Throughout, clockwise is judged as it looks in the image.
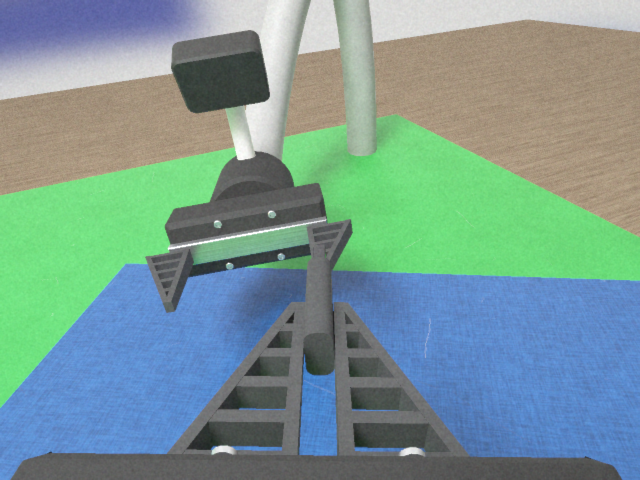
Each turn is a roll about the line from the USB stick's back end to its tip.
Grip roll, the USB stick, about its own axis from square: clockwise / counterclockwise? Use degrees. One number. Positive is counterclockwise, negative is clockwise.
3.8
